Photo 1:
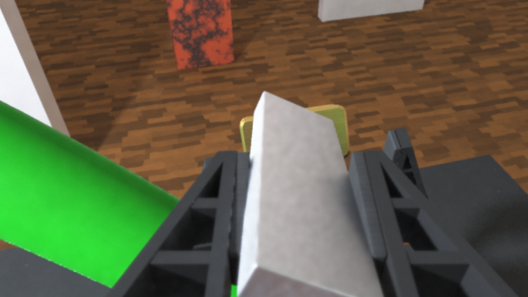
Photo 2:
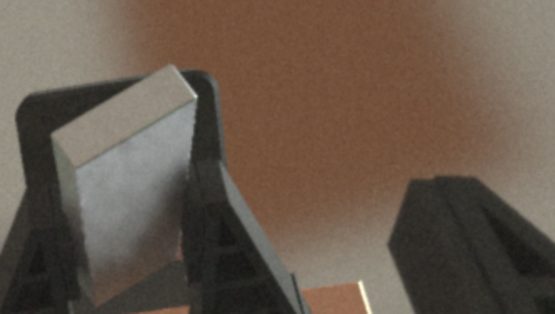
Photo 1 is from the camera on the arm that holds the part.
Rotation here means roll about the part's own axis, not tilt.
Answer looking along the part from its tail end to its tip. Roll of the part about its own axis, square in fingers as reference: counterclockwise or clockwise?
clockwise
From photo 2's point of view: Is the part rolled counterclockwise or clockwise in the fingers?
counterclockwise
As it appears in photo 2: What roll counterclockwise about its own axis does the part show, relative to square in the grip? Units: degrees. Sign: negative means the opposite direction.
23.9
